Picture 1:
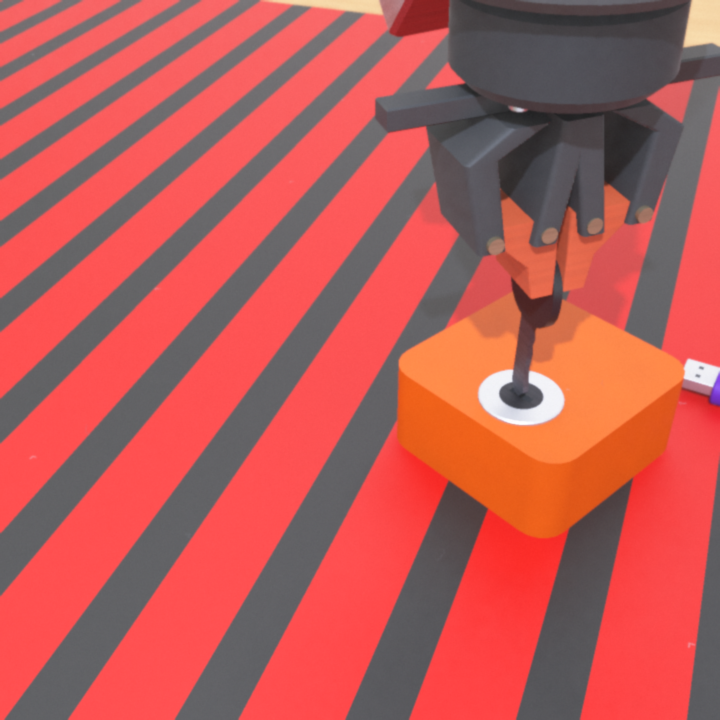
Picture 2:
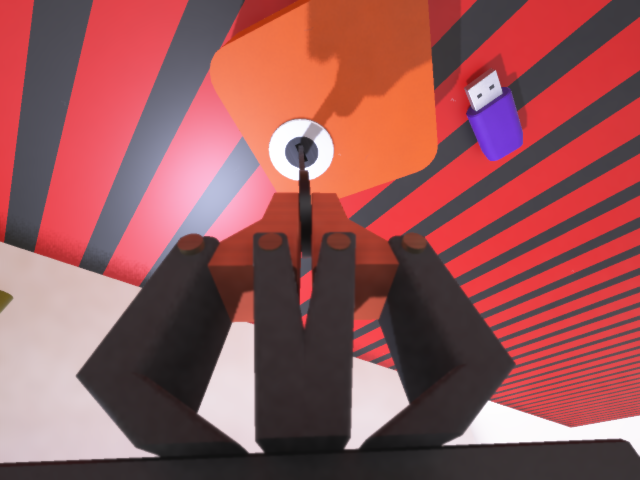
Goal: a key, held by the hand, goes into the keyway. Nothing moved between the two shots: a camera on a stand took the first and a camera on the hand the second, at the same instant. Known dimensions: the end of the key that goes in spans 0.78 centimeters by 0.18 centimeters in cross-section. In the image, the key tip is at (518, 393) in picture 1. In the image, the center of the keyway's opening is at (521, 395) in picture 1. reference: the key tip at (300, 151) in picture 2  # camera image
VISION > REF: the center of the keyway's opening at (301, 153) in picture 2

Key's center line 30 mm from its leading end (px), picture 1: (531, 312)
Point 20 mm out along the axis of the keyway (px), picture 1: (527, 342)
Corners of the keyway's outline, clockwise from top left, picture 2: (294, 145), (300, 142), (308, 160), (303, 162)
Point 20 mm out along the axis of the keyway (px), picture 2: (302, 179)
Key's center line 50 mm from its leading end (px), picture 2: (306, 237)
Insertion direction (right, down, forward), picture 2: [-0.06, -0.70, 0.71]
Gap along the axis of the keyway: 0.2 mm
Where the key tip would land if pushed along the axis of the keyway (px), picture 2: (300, 150)
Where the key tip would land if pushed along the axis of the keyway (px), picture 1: (518, 393)
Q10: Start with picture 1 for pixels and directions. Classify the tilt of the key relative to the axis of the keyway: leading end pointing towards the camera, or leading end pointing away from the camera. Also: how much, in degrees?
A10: Towards, 1°
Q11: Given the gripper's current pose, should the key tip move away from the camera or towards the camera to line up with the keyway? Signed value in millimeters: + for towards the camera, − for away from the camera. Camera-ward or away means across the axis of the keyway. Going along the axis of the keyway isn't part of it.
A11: 0.6
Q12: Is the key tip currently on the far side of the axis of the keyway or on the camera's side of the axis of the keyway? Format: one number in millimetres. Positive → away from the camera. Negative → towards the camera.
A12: 0.6
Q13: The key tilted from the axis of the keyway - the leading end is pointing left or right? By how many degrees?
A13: Left, 1°
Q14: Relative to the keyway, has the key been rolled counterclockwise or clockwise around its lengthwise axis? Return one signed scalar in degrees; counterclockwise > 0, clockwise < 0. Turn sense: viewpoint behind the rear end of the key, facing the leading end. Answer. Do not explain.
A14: -23
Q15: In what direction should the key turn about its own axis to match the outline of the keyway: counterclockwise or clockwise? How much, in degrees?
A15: Counterclockwise, 23°
